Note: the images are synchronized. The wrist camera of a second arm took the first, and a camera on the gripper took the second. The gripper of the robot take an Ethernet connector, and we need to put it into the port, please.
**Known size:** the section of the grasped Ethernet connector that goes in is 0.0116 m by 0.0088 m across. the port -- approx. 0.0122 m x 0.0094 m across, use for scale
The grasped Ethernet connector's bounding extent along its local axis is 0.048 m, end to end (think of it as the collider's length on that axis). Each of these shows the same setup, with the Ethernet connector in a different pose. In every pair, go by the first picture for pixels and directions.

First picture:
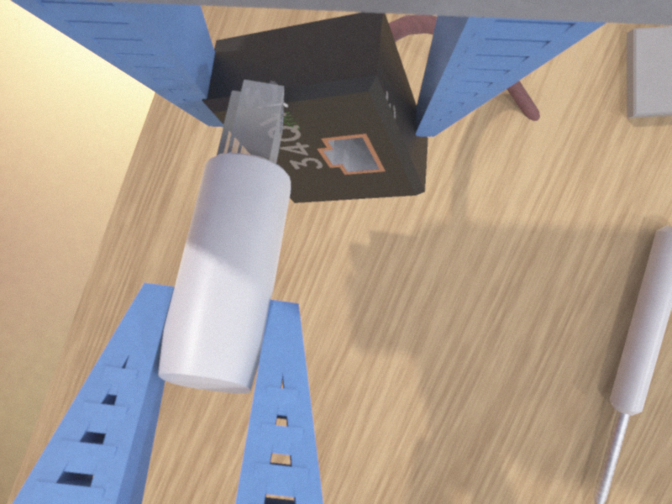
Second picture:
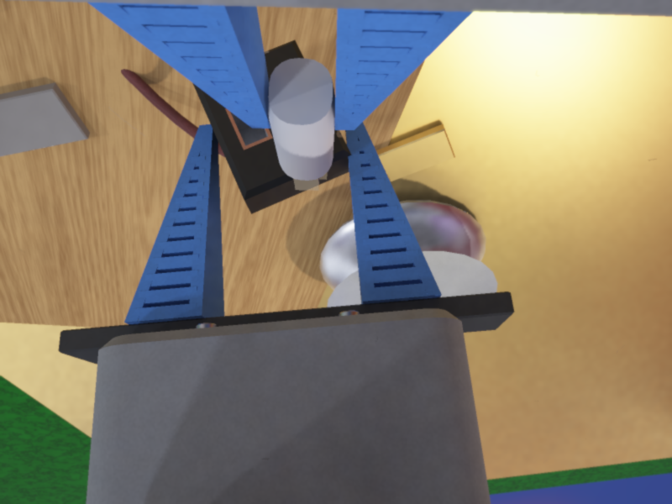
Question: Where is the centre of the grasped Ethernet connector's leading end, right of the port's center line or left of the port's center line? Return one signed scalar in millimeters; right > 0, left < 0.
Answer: -18

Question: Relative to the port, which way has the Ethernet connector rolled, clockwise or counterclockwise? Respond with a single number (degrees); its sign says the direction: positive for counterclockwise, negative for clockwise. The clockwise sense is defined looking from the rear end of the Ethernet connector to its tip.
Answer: -26

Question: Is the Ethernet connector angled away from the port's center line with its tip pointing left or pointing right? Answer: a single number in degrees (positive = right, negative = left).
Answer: +1
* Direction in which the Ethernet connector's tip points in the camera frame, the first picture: [0.12, -0.92, 0.38]

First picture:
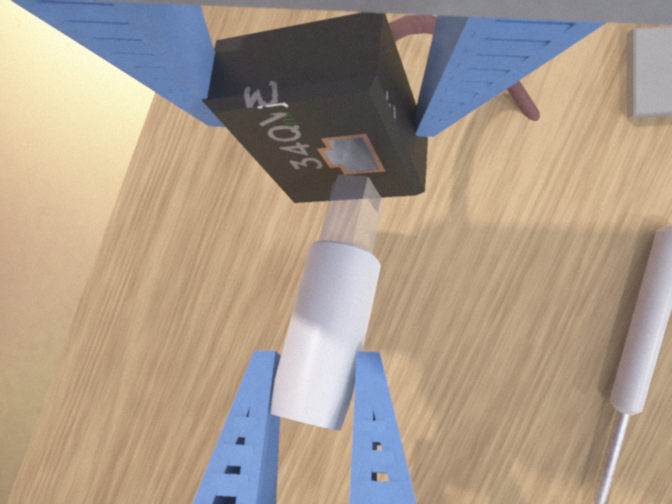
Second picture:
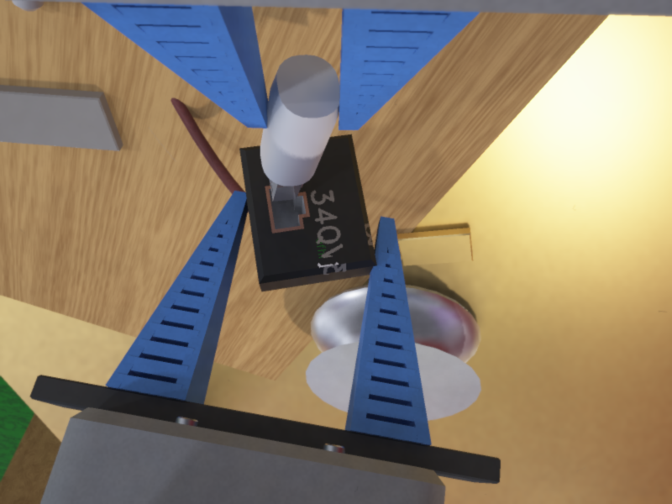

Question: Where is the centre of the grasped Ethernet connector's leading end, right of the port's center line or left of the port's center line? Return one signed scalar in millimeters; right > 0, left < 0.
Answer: +2

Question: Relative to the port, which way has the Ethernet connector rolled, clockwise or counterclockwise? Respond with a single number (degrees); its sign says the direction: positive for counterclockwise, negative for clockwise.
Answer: 0

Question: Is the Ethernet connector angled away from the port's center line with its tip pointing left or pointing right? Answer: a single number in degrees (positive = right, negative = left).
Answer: +7
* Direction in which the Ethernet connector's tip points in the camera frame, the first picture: [0.23, -0.93, 0.29]

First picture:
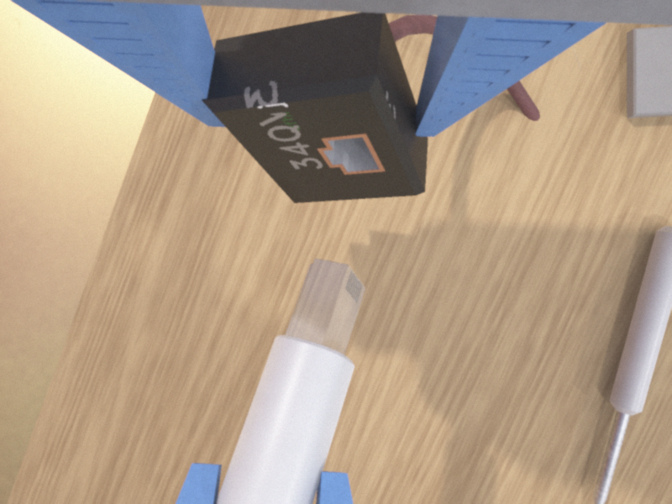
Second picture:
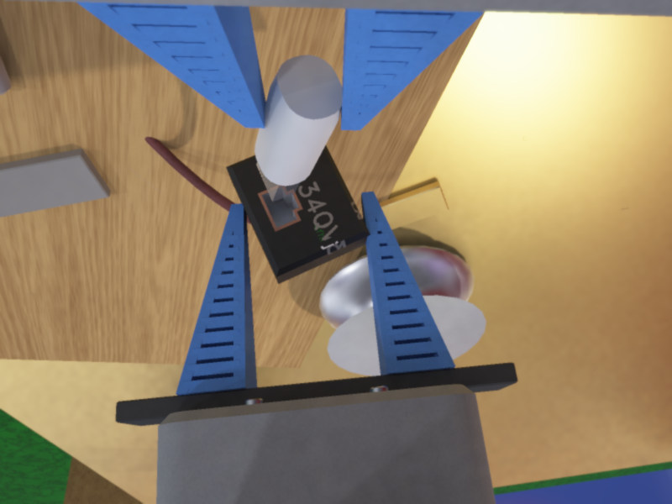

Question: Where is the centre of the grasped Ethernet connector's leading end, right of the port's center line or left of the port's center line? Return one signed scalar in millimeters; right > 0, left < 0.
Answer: 0

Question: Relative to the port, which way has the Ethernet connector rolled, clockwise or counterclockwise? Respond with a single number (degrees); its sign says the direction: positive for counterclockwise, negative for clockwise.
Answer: -2

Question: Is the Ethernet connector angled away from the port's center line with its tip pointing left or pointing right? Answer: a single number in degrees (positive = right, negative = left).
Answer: +11
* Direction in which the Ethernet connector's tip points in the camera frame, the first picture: [0.31, -0.90, 0.31]
